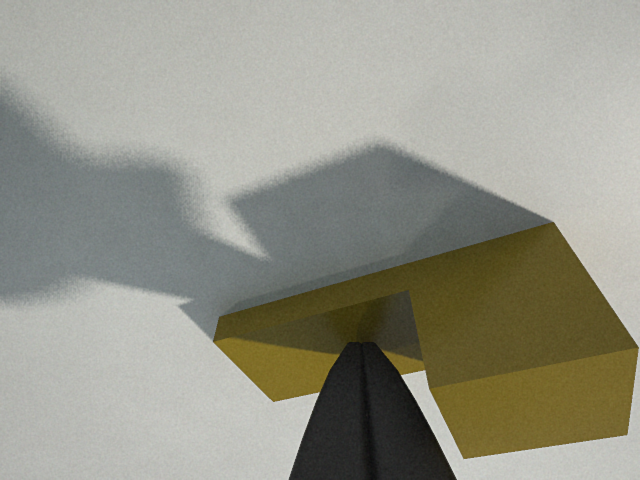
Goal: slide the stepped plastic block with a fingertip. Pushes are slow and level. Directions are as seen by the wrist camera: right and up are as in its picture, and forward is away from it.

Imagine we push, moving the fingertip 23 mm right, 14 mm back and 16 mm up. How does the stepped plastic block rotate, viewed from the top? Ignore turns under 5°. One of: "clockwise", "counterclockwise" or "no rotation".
clockwise
